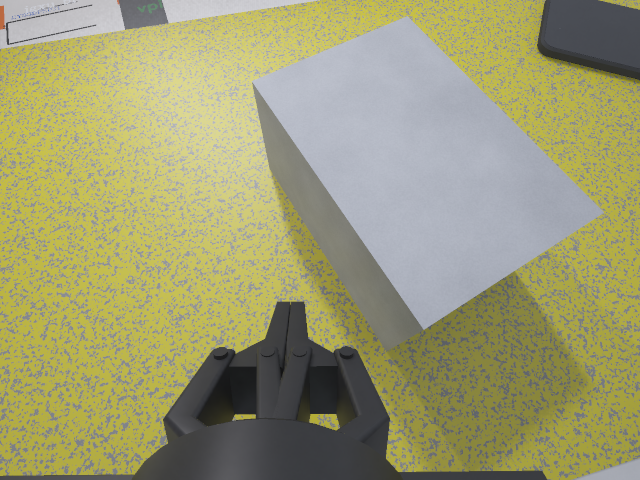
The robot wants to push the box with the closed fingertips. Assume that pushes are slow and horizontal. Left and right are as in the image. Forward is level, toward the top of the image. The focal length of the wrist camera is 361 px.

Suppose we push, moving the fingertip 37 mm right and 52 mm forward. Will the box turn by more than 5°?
No.

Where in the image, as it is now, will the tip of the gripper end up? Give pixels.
(372, 213)

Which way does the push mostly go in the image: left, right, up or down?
up
